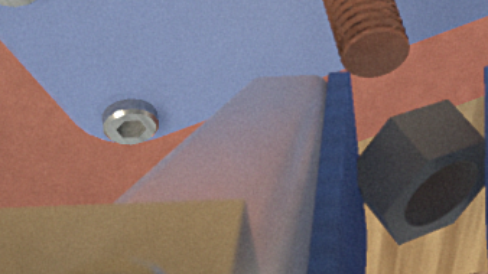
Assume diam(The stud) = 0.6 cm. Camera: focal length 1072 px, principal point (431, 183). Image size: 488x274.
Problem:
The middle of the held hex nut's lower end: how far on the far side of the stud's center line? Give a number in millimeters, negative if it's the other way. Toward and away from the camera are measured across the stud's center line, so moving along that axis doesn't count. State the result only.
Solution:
1.6
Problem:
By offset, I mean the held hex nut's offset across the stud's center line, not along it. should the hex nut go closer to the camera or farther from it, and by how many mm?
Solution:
closer to the camera, 1.6 mm
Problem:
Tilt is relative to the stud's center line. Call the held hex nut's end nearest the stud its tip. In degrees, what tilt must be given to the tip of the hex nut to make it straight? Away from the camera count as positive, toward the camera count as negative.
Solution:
+4°
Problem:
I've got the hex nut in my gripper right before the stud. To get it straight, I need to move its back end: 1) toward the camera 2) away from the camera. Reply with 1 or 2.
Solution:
1
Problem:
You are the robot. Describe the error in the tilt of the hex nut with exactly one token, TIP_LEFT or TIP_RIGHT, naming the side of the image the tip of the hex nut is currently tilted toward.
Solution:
TIP_LEFT
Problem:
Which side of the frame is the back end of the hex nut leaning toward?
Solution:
Right
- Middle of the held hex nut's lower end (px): (403, 150)
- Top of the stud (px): (376, 55)
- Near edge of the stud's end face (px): (369, 32)
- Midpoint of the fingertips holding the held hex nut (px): (422, 154)
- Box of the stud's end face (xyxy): [341, 30, 410, 79]
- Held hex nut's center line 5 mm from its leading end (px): (440, 193)
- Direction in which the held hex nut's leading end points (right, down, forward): [-0.58, -0.68, 0.46]
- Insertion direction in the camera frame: [-0.26, -0.79, 0.55]
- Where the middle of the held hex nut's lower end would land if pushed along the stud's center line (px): (377, 68)
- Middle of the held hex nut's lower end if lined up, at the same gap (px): (403, 137)
